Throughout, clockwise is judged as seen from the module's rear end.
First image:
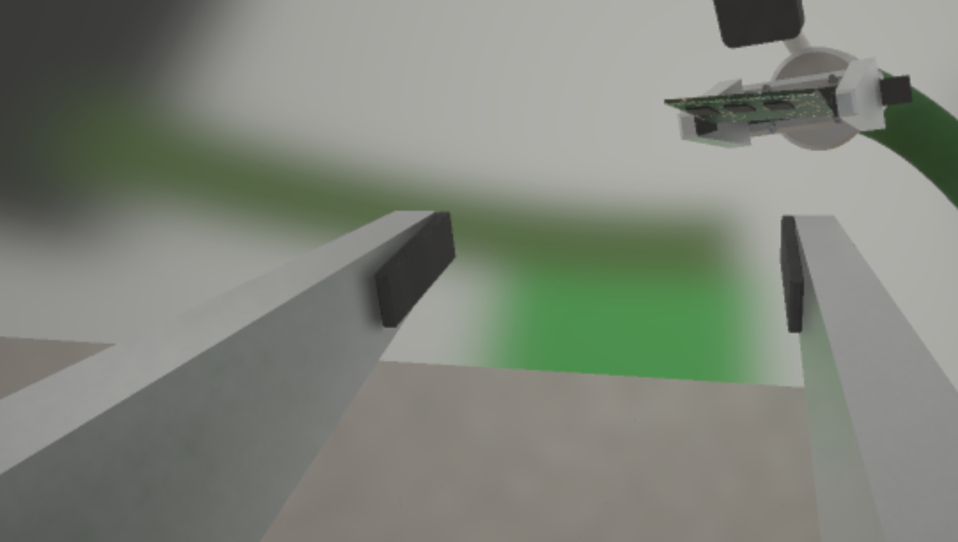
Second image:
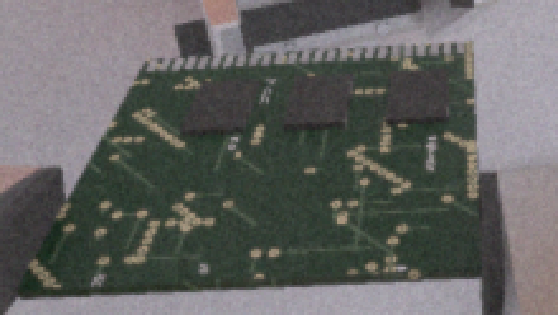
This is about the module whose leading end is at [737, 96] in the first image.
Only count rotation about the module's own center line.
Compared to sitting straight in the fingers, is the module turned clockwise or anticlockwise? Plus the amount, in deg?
4° anticlockwise

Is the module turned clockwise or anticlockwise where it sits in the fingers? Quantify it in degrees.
4° anticlockwise

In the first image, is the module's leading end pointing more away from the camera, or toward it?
Toward
